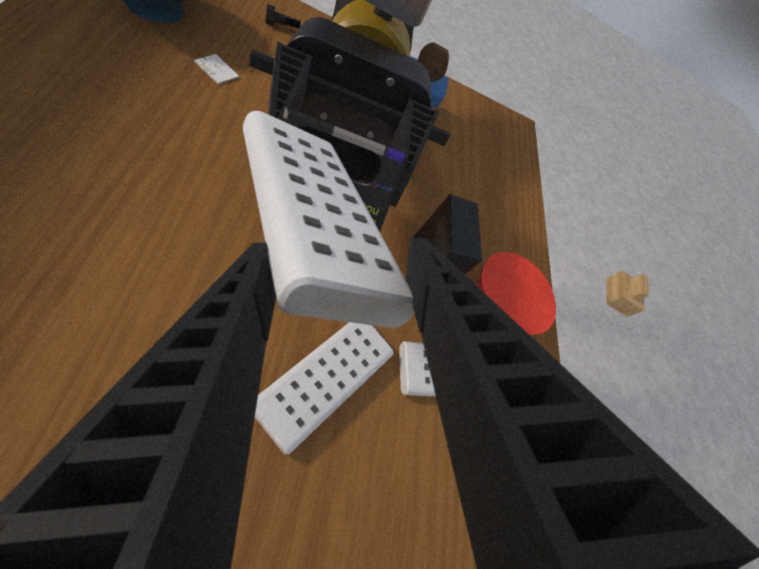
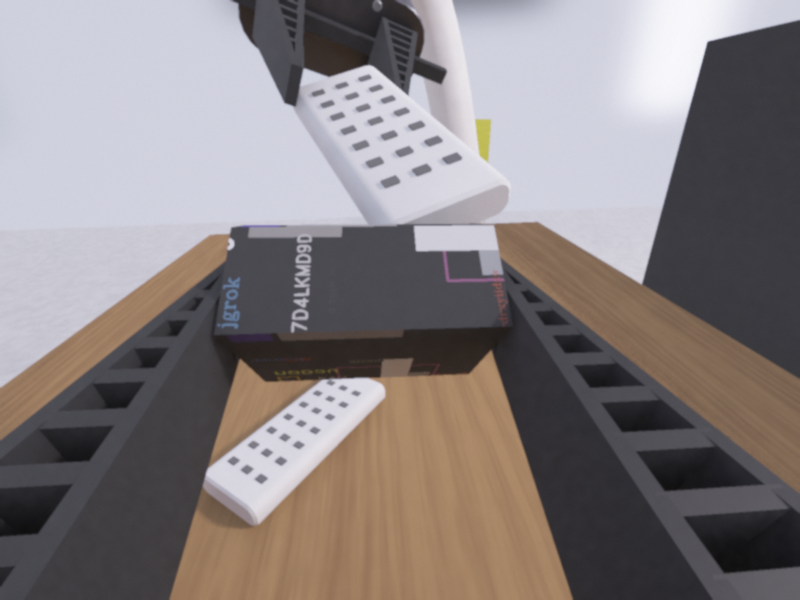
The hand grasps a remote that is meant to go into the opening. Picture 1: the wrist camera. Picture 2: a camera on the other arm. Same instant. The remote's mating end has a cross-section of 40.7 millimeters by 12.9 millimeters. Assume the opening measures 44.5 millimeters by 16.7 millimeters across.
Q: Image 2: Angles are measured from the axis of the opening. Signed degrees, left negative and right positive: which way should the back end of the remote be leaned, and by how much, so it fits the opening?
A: +22.8°

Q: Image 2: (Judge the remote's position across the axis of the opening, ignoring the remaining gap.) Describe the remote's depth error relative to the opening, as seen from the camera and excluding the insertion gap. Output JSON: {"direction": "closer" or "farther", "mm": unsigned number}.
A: {"direction": "farther", "mm": 3}

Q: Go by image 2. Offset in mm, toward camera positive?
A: -3 mm

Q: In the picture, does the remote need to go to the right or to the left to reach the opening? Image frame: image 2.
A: It needs to go to the left.

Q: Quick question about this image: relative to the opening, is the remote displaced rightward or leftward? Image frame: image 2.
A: It's displaced rightward.

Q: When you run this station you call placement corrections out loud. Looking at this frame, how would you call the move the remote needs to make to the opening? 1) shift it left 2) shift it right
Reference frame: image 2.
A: 1

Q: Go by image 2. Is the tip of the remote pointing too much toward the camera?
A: Yes

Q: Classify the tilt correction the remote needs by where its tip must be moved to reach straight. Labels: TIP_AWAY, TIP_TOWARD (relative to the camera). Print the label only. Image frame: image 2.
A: TIP_AWAY
